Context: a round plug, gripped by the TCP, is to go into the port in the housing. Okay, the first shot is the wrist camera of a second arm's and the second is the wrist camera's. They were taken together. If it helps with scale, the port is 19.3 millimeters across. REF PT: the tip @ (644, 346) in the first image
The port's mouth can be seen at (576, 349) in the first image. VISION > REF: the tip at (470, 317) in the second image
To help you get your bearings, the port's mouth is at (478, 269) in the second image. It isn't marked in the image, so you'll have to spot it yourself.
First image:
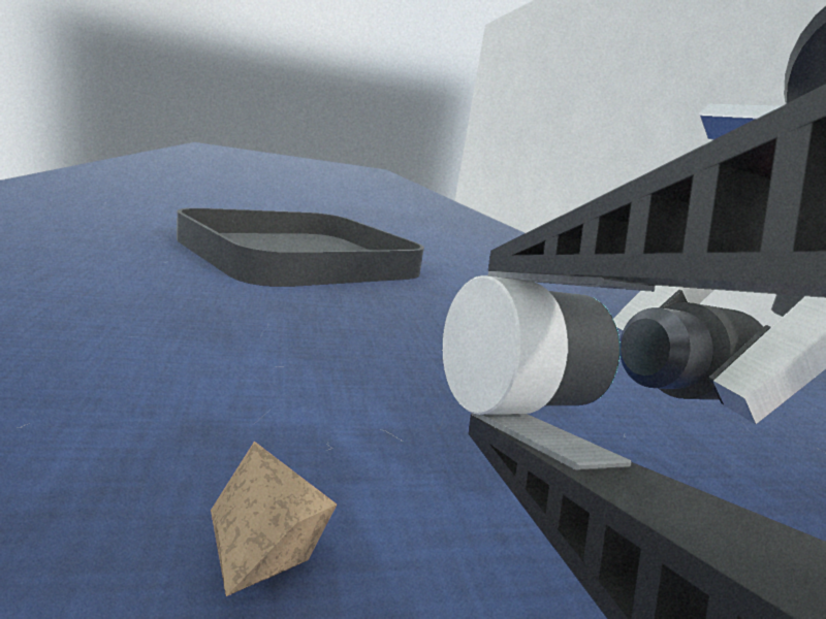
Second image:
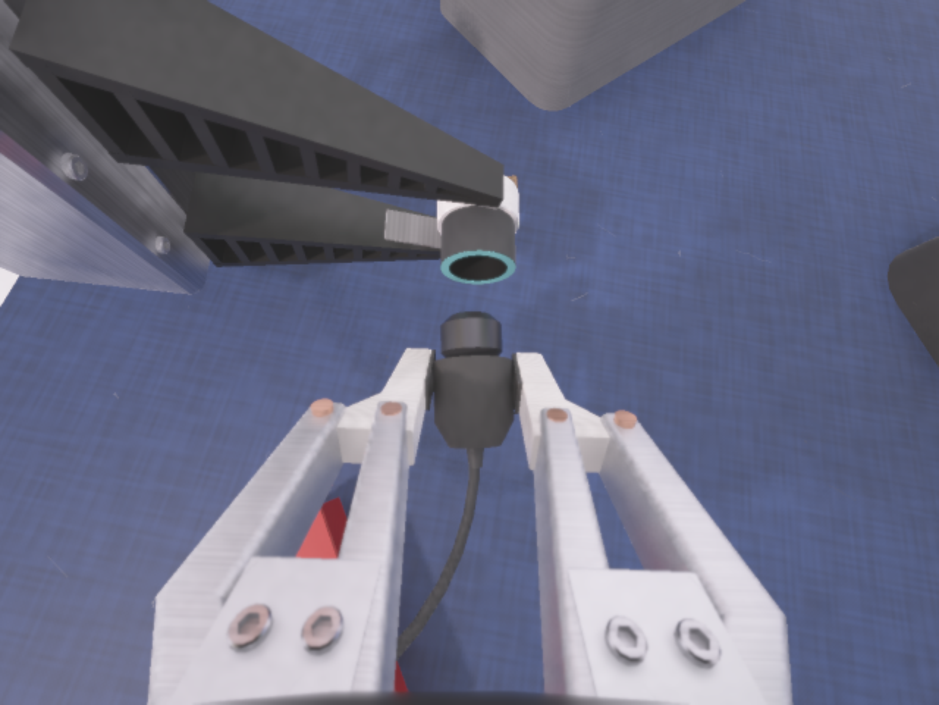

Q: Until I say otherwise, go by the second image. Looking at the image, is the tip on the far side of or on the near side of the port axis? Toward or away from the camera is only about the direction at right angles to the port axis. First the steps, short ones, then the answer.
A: The second image: tip at (470, 317), port at (478, 269)
The first image: tip at (644, 346), port at (576, 349)
Let g be the gap along the axis, d the offset away from the second image's camera, and s the offset to the right in the second image
s ≈ -2.4 mm
In the second image it looks 14.6 mm out along the axis: 0.9 g + 0.43 d = 14.6
In the first image it looks -1.4 mm across the axis (down is positive): 0.91 d - 0.41 s = -1.4
Solving: g = 17.5 mm, d = -2.6 mm
Final answer: Near side
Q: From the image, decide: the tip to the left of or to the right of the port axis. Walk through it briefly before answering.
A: Tip at (470, 317), port at (478, 269)
Gap along the axis ≈ 17.4 mm
Pushed straight in, it lands at (470, 265)
Its miss has a component of 7.5 px left
Scale that way ≈ 3.08 px/mm
Offset = 7.5 / 3.08 = 2.4 mm
Final answer: Left
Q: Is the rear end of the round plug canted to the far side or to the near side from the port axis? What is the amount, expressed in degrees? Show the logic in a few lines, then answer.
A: If it were straight, the round plug would be seen about 72° from end-on
It's seen about 74° from end-on
Its rear end leans 74 - 72 = 2° to the far side, so its tip points to the near side
Final answer: Far side, 2°
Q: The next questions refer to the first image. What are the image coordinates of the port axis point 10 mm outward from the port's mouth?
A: (609, 351)
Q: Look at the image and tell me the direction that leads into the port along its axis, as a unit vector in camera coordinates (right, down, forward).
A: [-0.89, -0.07, -0.44]
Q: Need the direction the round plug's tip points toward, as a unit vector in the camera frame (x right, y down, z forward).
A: [-0.87, -0.09, -0.48]
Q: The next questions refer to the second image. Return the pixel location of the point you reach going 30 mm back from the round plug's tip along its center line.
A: (473, 415)
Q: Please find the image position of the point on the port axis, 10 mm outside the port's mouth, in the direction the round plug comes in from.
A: (478, 297)
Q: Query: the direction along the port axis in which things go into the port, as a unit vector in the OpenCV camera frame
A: [0.00, -0.98, 0.21]
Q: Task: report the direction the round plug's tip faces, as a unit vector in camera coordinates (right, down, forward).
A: [-0.03, -0.98, 0.17]
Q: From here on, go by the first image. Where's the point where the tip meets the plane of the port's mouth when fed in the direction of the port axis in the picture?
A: (587, 343)
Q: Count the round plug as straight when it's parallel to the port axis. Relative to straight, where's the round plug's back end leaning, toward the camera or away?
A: It's leaning away from the camera.
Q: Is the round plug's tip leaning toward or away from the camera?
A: It's leaning toward the camera.
